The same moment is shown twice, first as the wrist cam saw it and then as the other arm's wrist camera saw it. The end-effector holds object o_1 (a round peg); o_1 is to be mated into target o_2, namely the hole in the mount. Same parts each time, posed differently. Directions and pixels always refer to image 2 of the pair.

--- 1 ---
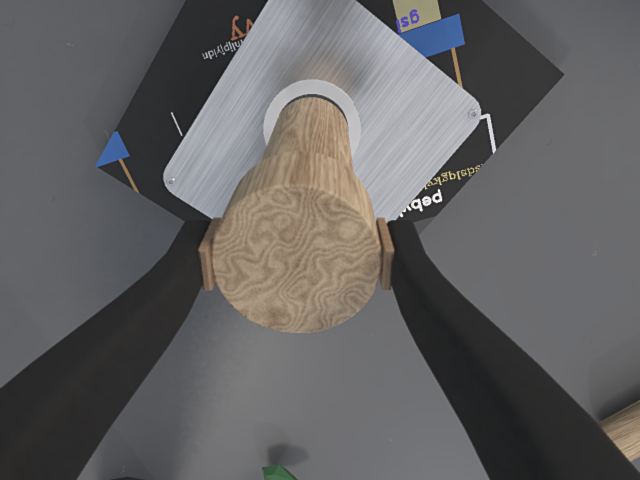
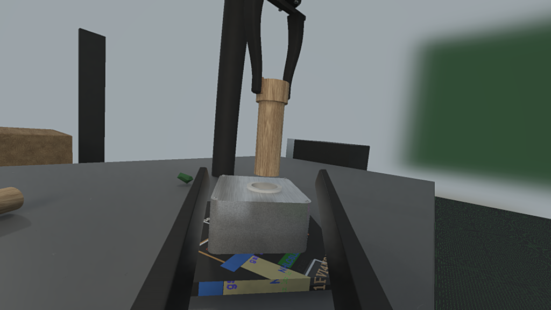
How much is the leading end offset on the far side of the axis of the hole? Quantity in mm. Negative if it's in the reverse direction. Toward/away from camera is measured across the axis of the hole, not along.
-1.6
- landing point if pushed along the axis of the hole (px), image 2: [265, 186]

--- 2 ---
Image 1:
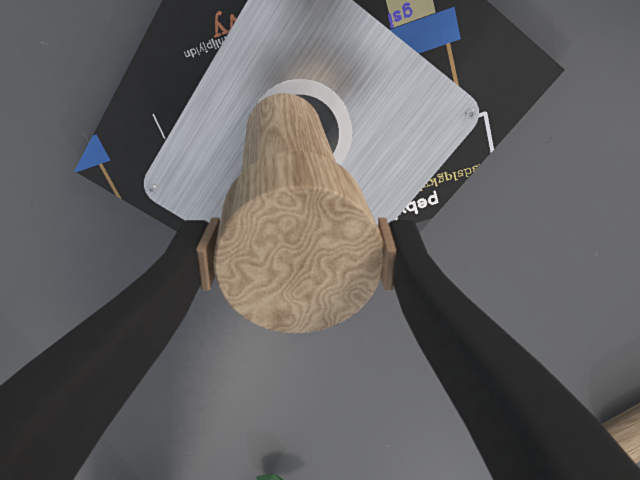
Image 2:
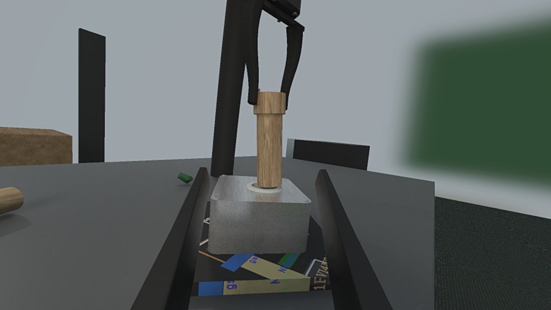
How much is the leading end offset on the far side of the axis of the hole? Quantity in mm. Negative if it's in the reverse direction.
3.5
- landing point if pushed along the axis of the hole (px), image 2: [269, 185]

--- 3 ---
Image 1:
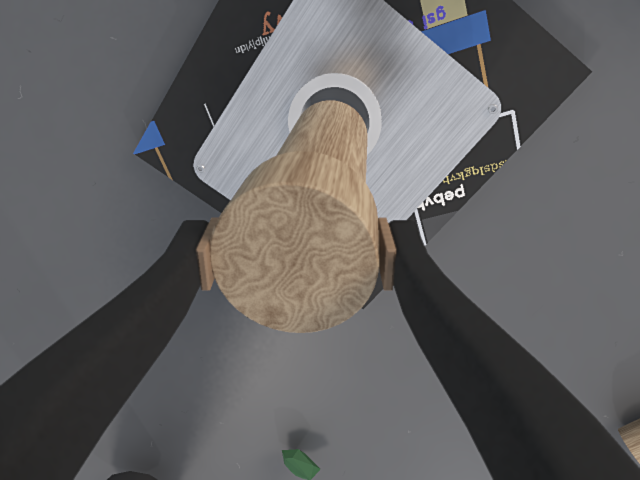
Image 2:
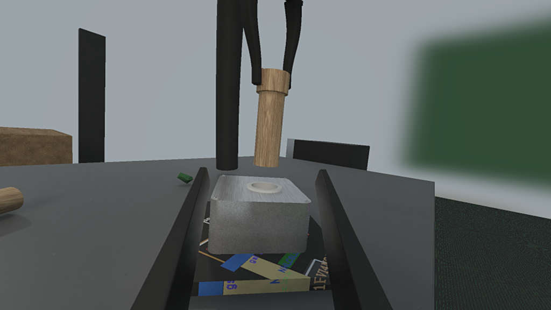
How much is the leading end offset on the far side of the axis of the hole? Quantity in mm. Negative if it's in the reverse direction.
0.1
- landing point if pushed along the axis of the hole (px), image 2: [264, 185]
